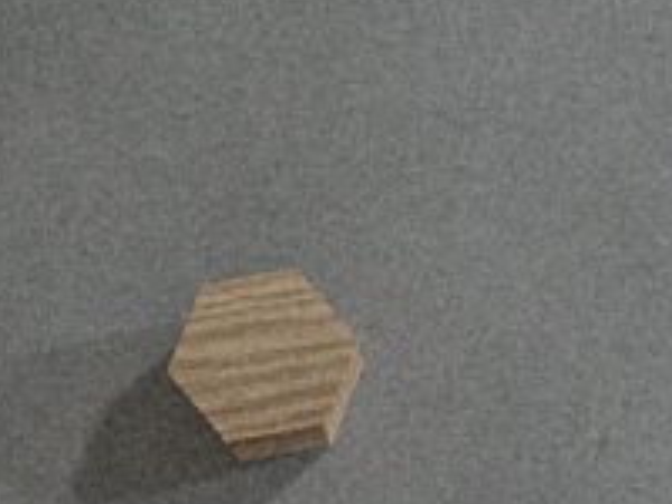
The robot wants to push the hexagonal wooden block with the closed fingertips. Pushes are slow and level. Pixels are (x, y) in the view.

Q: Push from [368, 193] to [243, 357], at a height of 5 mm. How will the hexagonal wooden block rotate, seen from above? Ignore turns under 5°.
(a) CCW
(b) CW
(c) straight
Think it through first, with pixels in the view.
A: In the view, it goes mostly down.
The center of mass is at [268, 366]. Projected to the push's height, it's at [271, 372].
The push's line passes left of the center of mass.
Pushing down, left of the center of mass, turns it counterclockwise.
Answer: a
